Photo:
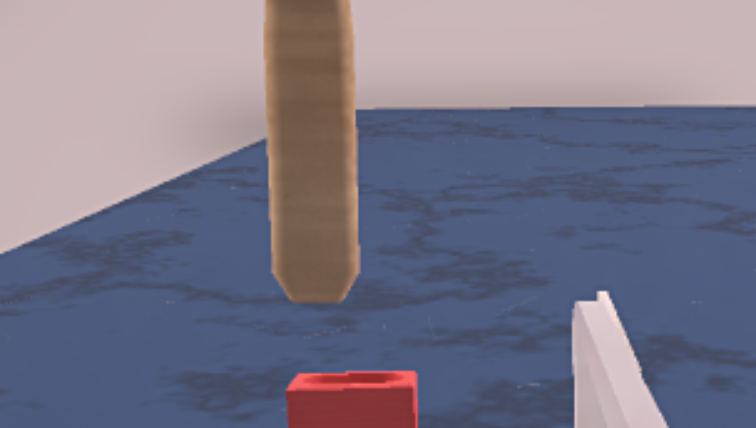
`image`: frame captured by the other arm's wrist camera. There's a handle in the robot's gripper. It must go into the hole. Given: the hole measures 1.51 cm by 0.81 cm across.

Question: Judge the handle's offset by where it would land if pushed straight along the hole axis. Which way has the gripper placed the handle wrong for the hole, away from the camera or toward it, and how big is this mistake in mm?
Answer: Toward the camera, 3.5 mm.

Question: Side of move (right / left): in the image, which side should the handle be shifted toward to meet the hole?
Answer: Right

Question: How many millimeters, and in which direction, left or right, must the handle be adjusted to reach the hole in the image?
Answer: 4.6 mm, right

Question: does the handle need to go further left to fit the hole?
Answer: no
